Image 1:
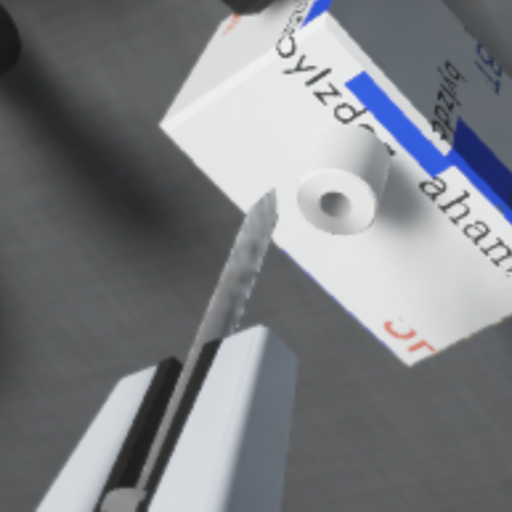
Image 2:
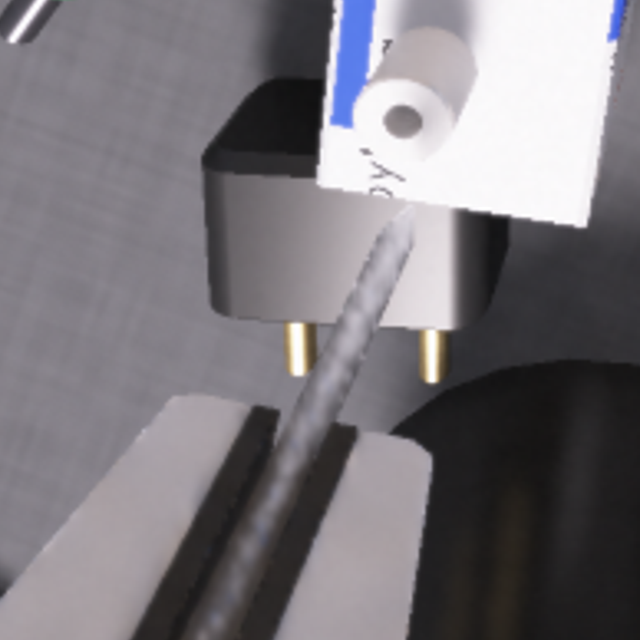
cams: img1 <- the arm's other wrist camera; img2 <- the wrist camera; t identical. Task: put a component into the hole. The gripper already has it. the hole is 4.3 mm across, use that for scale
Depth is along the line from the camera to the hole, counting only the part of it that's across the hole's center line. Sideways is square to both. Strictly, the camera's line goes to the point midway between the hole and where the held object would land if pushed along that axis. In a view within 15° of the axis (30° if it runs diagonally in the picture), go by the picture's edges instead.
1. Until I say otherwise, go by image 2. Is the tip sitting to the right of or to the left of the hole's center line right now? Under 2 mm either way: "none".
Right
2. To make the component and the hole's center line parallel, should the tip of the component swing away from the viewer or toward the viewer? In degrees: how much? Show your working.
If it were straight, the component would be seen about 38° from end-on
It's seen about 38° from end-on
Its tail end leans 38 - 38 = 0°
=> 0 deg
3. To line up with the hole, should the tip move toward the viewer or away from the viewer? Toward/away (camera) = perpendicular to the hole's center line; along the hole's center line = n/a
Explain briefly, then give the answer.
Image 2: tip at (411, 206), hole at (402, 122)
Image 1: tip at (273, 189), hole at (335, 204)
Let g be the gap along the axis, d the offset away from image 2's camera, and s the offset to the right in image 2
s ≈ 4.8 mm
In image 2 it looks 7.1 mm out along the axis: 0.58 g + 0.81 d - 0.02 s = 7.1
In image 1 it looks 0.7 mm out along the axis: 0.63 g - 0.6 d + 0.49 s = 0.7
Solving: g = 3.5 mm, d = 6.4 mm
=> Toward
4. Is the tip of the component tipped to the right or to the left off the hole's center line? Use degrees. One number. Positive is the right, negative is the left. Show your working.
Tip at (411, 206)
30 mm back along its center line: (307, 429)
If it were straight, that would be at (307, 429)
The difference has a component of 0.0 px to the left
At about 12.16 px/mm, that's 0.0 / 12.16 = 0.0 mm
Its tail end leans asin(0.0 / 30) = 0° that way
=> 0
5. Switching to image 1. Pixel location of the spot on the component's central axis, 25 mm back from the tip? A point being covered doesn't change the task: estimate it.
(220, 322)
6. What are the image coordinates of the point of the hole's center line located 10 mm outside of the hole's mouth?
(320, 253)
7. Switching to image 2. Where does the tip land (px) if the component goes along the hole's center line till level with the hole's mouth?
(420, 186)
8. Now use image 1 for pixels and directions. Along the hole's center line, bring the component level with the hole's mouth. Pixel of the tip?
(280, 173)
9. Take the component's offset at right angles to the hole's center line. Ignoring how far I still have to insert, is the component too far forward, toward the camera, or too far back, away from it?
It's too far forward.
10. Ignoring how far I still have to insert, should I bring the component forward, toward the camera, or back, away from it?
I should bring it back.
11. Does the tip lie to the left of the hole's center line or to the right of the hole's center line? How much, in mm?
Left, 7.9 mm
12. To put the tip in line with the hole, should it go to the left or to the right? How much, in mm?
Right, 7.9 mm
